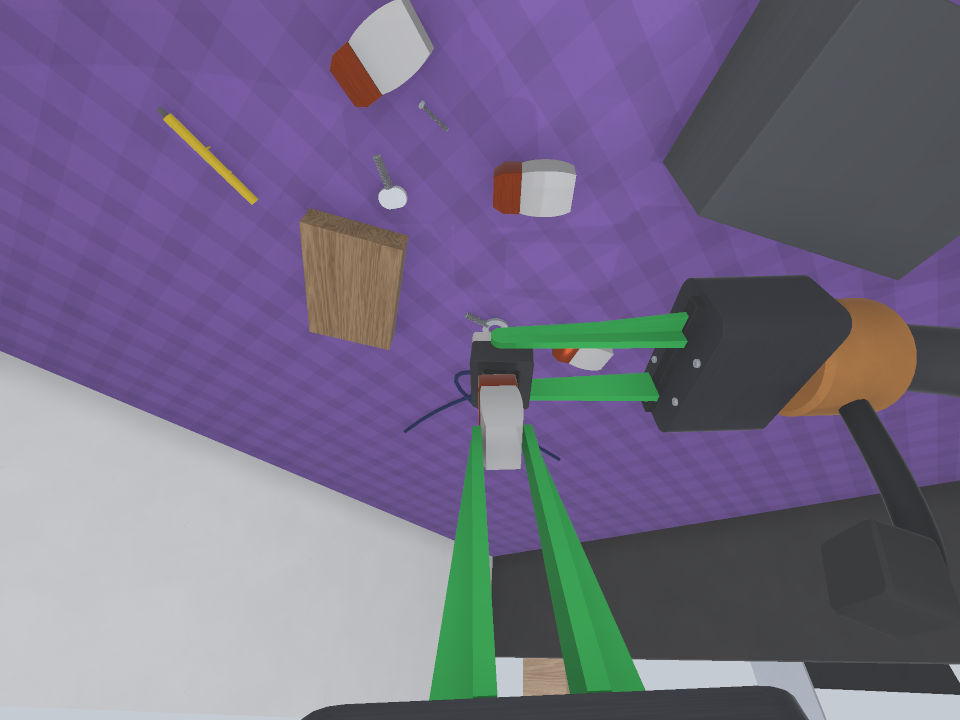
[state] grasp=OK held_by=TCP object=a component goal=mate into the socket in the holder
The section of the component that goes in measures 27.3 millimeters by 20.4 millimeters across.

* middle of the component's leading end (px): [495, 389]
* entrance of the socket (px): [500, 386]
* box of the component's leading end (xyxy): [482, 373, 509, 405]
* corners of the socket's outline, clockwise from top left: [481, 369], [521, 370], [518, 402], [482, 401]
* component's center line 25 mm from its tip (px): [499, 414]
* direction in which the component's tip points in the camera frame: [-0.03, -0.44, 0.90]
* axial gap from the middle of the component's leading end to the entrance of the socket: 4.2 mm
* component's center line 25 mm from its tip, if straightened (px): [494, 426]
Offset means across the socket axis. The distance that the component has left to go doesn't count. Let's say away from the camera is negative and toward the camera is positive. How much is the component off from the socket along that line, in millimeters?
+2.0 mm
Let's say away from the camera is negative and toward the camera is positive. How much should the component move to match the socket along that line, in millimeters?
-2.0 mm
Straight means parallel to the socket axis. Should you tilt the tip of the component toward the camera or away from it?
toward
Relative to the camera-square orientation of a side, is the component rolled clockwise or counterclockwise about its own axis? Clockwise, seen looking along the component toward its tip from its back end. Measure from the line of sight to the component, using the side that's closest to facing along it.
clockwise
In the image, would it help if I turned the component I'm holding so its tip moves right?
Yes
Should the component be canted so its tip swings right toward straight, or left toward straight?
Right
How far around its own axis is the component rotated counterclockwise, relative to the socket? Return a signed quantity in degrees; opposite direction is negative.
0.0
